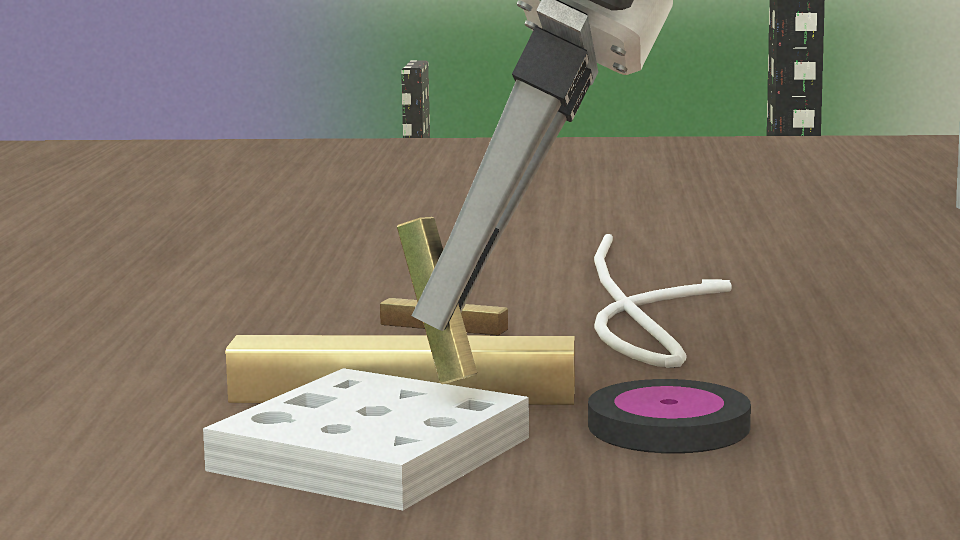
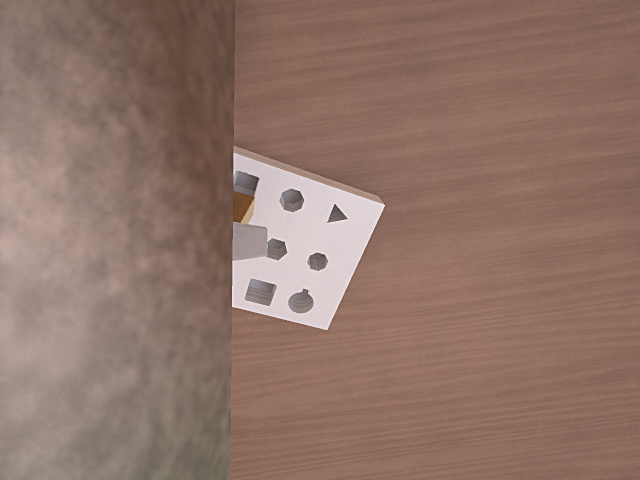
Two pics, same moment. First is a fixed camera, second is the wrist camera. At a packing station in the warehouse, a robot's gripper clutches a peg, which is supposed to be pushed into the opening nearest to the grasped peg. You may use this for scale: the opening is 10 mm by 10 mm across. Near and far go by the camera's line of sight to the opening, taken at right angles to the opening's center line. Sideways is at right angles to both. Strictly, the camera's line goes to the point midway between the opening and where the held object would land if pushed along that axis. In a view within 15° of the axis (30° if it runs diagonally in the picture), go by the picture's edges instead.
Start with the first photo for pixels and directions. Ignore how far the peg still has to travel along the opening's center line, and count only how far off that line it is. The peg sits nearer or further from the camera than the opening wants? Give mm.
Further, 0.6 mm.
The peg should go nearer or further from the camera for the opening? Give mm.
Nearer, 0.6 mm.
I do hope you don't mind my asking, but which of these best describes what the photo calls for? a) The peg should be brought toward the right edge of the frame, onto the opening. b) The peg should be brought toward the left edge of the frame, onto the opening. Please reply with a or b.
a
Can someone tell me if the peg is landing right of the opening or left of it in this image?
It's landing left of it.
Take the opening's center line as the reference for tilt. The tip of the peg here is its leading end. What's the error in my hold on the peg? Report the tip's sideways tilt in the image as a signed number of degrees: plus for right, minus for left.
15°
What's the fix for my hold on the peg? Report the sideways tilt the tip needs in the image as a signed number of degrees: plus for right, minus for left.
-15°
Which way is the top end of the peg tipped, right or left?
It's tipped left.
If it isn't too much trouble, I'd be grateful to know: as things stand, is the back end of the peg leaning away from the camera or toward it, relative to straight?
Away
